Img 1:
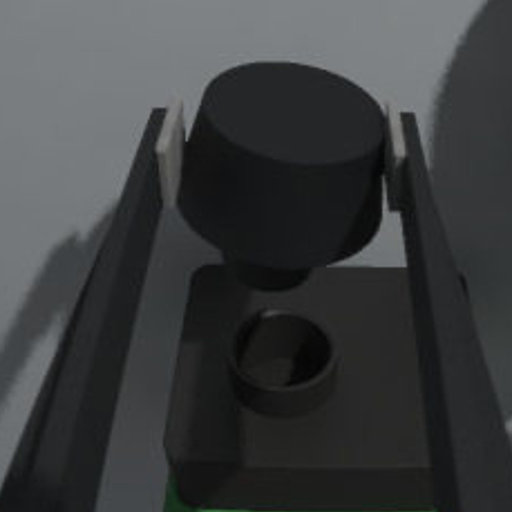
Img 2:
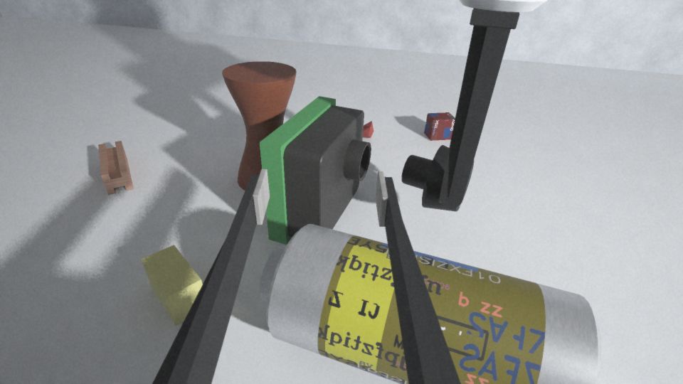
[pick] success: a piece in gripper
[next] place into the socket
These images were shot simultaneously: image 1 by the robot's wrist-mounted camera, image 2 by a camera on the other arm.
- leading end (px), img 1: (267, 260)
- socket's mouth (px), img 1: (282, 346)
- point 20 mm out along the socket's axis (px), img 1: (281, 294)
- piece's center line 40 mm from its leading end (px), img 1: (292, 120)
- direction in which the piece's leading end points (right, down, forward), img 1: [-0.17, 0.81, 0.56]
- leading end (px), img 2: (407, 168)
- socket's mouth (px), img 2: (365, 162)
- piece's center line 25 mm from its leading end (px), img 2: (439, 178)
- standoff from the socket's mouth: 31.5 mm
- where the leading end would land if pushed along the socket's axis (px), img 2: (366, 160)
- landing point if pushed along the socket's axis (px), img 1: (270, 345)
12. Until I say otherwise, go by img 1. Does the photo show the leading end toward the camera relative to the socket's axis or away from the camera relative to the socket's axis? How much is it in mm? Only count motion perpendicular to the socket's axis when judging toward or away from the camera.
away, 0.3 mm
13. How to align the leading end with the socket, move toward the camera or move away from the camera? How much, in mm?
toward, 0.3 mm
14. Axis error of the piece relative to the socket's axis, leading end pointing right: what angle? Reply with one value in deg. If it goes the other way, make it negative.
-9
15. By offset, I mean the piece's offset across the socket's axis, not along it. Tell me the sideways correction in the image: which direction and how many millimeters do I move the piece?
Right, 3.2 mm
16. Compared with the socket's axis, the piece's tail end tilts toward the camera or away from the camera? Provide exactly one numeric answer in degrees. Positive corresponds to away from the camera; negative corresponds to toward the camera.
-1
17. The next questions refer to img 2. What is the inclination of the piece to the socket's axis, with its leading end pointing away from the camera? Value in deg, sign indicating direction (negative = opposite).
8
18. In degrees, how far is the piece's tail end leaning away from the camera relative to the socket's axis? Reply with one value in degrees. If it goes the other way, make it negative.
-8
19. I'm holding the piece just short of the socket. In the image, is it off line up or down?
up
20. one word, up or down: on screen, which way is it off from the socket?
up
